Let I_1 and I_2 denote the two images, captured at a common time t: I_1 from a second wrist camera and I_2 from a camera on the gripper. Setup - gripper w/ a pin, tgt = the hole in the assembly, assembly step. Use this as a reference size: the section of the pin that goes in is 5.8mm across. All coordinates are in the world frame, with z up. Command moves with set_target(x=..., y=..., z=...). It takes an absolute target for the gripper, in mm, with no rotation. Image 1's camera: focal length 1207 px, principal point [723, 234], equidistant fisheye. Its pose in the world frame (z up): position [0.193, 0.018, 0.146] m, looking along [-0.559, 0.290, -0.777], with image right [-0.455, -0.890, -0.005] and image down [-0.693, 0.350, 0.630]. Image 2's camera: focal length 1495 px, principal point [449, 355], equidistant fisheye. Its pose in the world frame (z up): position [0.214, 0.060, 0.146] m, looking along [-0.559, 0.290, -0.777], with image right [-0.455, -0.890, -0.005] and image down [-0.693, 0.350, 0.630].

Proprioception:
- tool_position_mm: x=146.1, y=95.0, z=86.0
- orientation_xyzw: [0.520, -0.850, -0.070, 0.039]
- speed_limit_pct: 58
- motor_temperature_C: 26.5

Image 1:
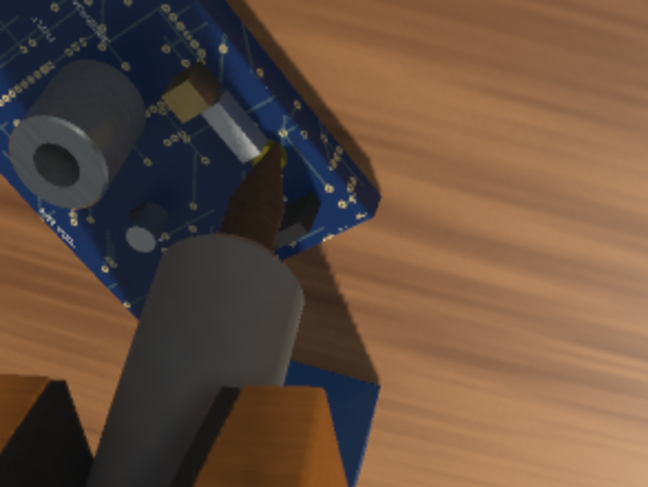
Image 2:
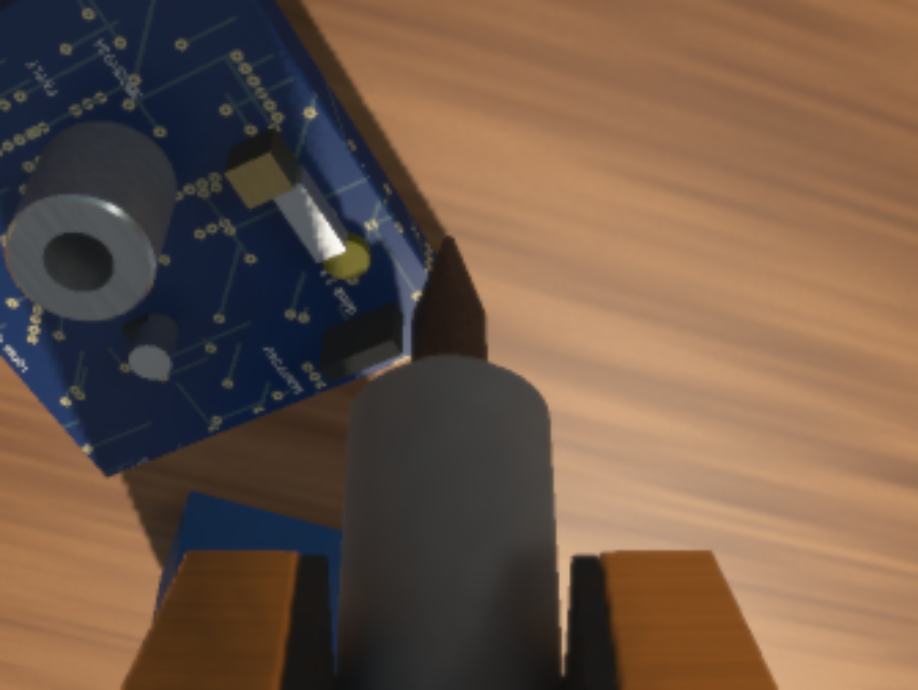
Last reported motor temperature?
26.5 C
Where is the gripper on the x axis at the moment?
146.1
